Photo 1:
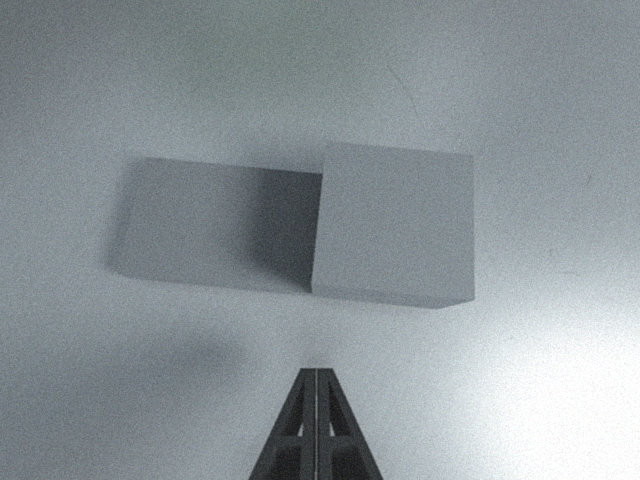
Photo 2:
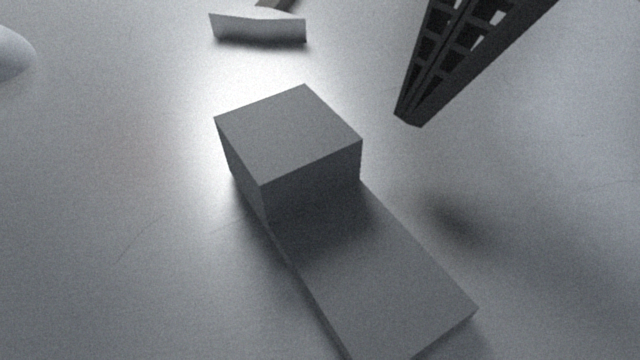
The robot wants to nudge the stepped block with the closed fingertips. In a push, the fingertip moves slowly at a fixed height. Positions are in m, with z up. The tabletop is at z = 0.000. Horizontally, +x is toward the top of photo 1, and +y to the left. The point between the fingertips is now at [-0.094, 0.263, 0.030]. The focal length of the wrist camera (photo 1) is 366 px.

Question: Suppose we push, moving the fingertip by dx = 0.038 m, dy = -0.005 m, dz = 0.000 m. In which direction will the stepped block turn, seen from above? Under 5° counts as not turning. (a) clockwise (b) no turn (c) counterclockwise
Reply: b

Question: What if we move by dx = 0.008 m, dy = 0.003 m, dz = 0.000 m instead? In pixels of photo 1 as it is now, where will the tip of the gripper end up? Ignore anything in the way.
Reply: [306, 358]

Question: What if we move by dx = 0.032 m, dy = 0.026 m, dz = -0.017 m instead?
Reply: [248, 292]
